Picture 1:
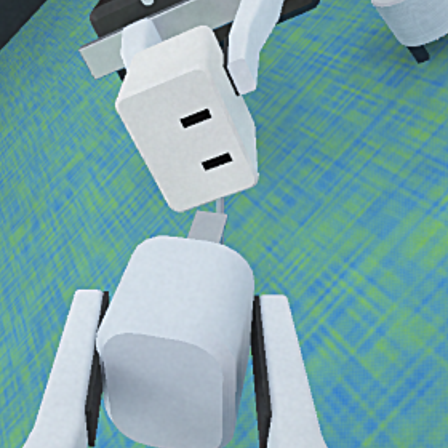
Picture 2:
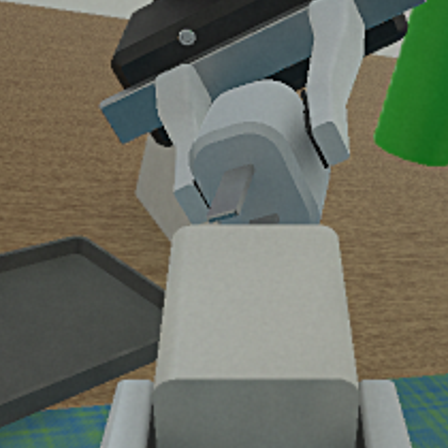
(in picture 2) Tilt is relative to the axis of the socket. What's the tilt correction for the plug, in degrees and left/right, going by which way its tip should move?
11° right

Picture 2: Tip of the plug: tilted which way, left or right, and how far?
11° to the left

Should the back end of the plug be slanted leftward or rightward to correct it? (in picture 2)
It should be slanted leftward.

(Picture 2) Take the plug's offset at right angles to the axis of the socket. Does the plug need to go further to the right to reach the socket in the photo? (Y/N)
N

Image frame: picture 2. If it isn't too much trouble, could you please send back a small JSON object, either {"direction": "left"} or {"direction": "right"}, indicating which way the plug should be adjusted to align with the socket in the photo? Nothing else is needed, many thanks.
{"direction": "left"}

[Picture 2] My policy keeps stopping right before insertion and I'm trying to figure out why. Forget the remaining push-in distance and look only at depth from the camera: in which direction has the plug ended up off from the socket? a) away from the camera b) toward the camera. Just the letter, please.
a
